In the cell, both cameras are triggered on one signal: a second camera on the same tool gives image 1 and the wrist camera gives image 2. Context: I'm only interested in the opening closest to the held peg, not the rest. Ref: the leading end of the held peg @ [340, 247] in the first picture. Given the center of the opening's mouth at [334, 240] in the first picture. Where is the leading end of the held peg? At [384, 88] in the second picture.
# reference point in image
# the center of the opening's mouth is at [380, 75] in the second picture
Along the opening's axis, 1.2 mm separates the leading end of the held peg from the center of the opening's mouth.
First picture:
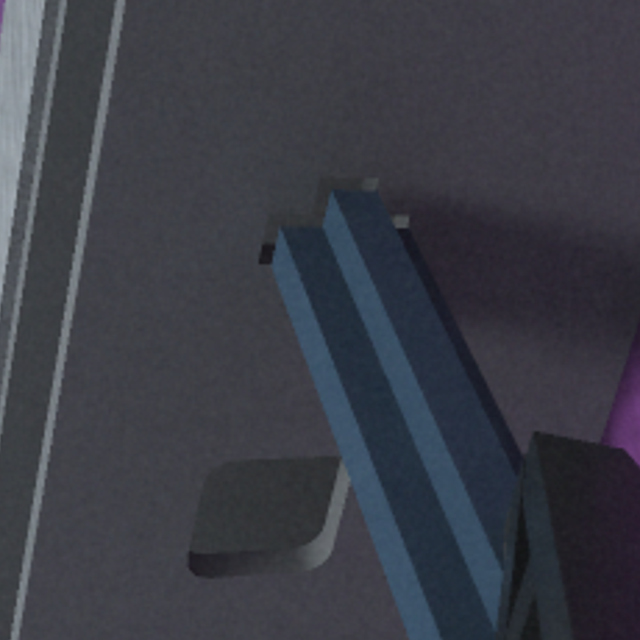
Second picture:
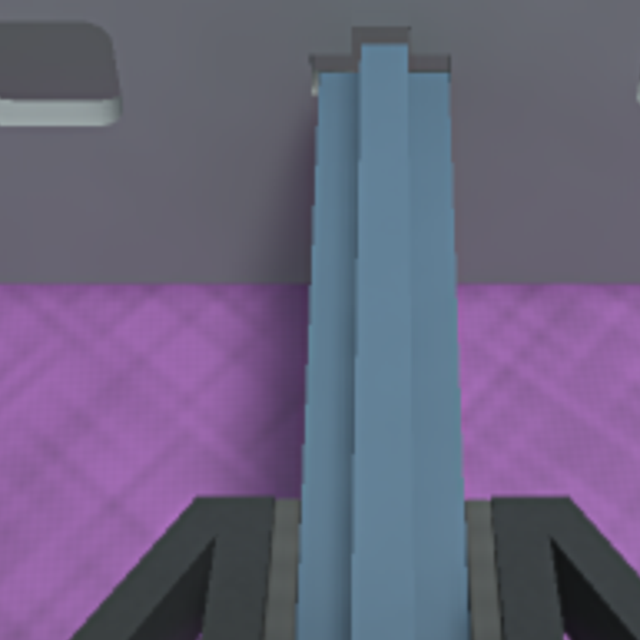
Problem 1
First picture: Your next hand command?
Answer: It's lined up and straight, so push it straight in.
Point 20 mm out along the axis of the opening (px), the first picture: [413, 421]
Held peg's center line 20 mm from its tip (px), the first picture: [421, 432]
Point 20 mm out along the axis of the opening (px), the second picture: [380, 295]
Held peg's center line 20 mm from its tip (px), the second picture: [383, 312]
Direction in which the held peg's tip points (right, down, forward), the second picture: [0.00, -0.70, 0.72]
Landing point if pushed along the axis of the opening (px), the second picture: [384, 75]
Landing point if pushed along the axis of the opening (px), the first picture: [336, 237]
